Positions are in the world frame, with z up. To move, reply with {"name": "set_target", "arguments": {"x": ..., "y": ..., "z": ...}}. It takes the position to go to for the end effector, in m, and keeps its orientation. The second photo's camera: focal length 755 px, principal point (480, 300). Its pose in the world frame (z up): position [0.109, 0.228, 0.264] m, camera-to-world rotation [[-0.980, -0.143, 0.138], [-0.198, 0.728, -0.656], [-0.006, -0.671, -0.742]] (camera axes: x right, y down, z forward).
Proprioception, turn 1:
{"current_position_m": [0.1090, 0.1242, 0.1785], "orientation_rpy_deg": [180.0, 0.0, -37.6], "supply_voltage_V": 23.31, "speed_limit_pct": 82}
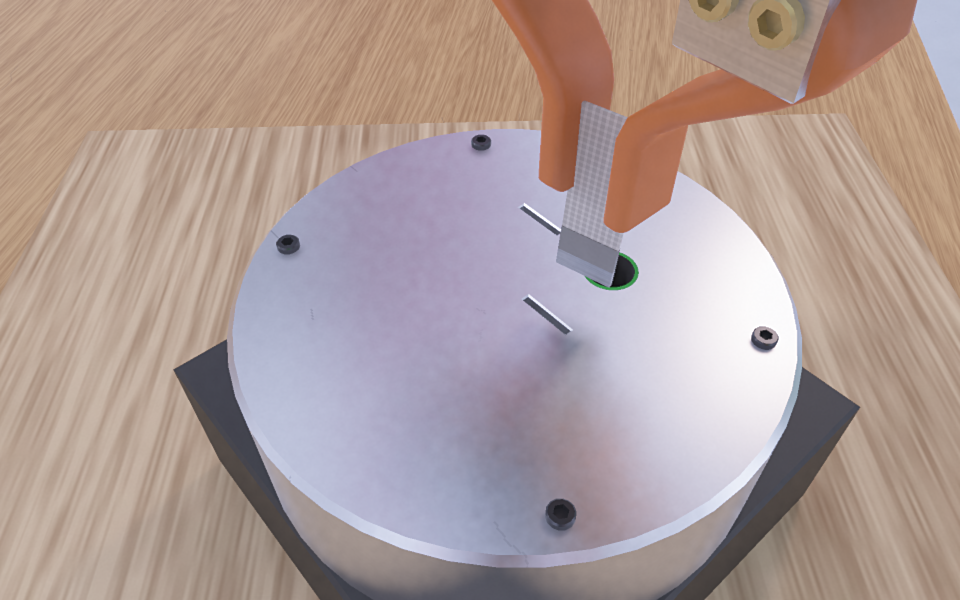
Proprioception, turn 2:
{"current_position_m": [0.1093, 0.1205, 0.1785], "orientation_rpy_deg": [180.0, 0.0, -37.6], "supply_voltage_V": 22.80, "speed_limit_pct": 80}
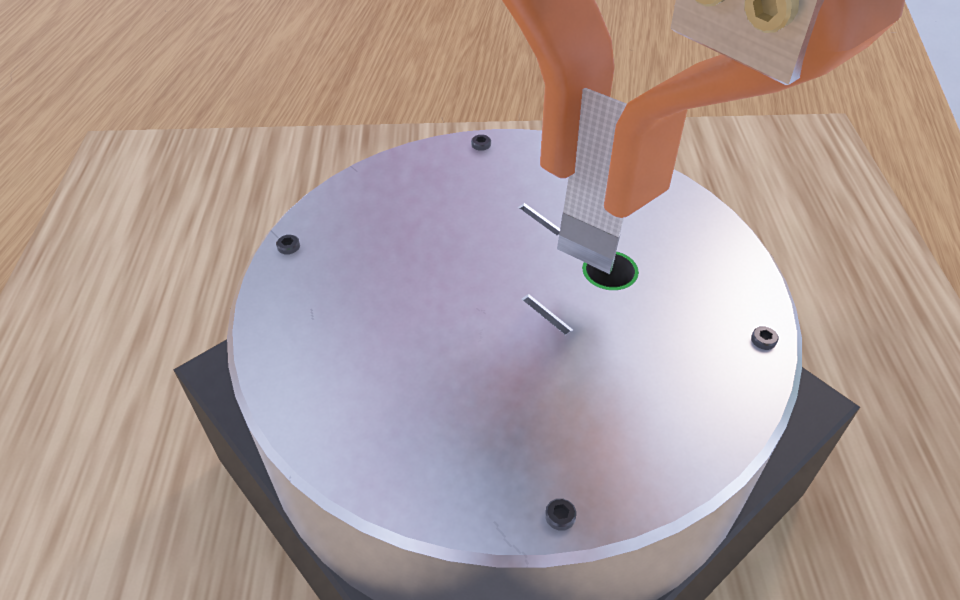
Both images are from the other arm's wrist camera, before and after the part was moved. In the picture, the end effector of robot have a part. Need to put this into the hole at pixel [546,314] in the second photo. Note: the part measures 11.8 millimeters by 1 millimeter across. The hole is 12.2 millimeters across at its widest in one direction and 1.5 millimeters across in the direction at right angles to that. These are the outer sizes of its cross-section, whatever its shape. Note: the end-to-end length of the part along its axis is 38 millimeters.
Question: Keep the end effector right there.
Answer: {"name": "set_target", "arguments": {"x": 0.1093, "y": 0.1205, "z": 0.1785}}
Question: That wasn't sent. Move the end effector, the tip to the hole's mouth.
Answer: {"name": "set_target", "arguments": {"x": 0.1151, "y": 0.1285, "z": 0.1698}}
